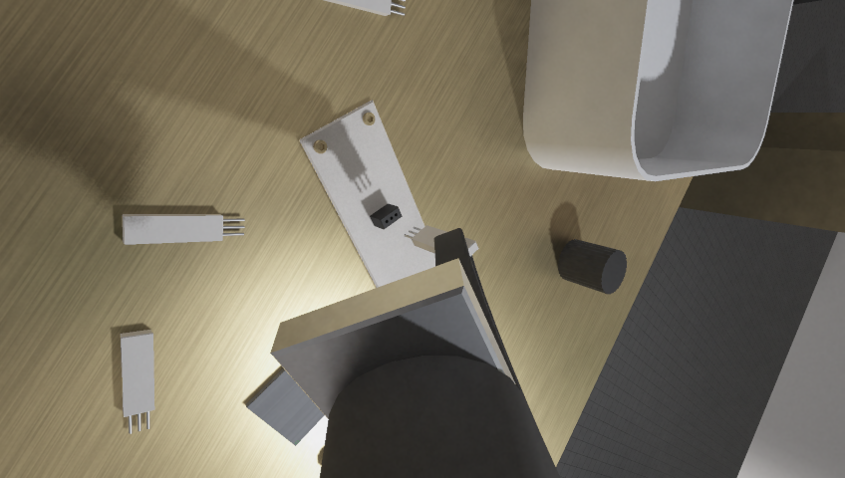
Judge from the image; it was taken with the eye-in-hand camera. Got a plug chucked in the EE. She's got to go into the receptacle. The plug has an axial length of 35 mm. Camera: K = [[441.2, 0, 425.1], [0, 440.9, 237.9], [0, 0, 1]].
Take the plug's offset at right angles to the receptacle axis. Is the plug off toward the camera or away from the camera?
away from the camera
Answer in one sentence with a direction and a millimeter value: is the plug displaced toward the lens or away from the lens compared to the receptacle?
It is displaced 3 mm away from the lens.
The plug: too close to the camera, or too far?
Too far
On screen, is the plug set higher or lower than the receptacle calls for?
lower
